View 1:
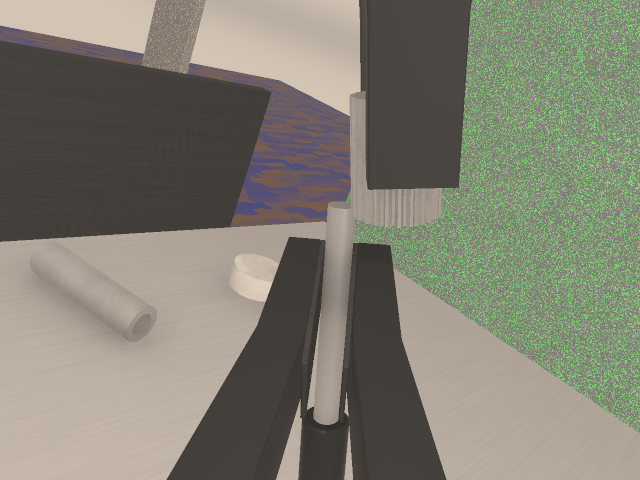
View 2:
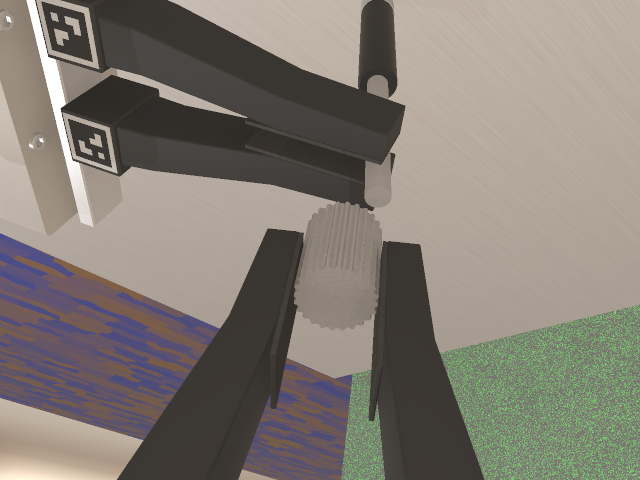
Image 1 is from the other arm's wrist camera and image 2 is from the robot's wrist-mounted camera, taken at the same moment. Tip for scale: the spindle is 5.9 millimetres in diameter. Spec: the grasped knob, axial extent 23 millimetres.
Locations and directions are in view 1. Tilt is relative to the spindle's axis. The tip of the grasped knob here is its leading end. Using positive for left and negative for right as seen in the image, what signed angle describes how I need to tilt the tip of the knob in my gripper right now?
5°
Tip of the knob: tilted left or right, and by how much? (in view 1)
Right by 5°
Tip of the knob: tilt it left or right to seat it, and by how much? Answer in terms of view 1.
Left by 5°
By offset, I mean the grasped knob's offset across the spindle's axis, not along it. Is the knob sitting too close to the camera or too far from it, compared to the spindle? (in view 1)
Too close
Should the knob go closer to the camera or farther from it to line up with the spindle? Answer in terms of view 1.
Farther
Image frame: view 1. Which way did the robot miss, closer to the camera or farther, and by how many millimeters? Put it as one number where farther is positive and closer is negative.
-6 mm
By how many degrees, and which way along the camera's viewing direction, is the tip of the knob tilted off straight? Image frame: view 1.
3° away from the camera
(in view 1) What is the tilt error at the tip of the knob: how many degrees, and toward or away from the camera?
3° away from the camera
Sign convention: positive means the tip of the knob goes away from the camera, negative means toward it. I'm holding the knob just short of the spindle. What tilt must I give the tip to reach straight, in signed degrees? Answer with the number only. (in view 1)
-3
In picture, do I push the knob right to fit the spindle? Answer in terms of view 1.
No
